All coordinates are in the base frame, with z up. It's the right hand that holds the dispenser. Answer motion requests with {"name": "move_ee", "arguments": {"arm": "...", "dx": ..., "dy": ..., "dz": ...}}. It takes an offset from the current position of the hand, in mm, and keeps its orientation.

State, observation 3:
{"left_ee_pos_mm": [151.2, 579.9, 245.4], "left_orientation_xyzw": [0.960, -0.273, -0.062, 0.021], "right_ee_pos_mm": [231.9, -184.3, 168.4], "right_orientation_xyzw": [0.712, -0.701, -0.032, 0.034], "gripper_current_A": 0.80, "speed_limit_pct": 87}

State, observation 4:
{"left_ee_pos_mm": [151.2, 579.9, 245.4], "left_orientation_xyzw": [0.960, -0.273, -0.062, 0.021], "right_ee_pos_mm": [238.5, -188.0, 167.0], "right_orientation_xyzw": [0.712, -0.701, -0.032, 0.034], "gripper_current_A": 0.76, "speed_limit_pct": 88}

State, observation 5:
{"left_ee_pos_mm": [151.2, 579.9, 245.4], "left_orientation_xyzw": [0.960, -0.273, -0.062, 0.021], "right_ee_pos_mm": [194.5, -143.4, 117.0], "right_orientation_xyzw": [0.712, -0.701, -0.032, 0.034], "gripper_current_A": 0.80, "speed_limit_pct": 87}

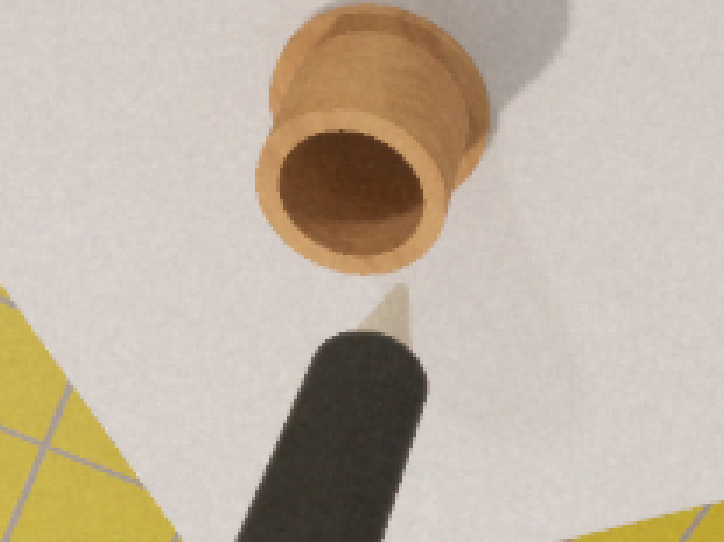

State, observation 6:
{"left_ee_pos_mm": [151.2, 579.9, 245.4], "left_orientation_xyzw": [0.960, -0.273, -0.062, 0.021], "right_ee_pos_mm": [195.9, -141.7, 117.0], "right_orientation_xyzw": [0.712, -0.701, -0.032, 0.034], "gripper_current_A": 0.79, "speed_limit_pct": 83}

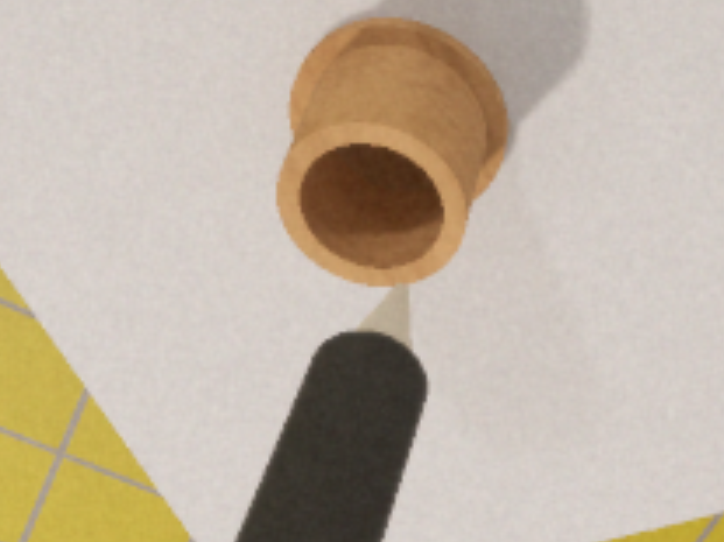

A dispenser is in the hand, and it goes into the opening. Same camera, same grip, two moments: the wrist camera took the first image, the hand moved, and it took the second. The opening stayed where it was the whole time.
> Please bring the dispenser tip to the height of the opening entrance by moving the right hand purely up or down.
{"name": "move_ee", "arguments": {"arm": "right", "dx": 0.0, "dy": 0.0, "dz": -14.8}}
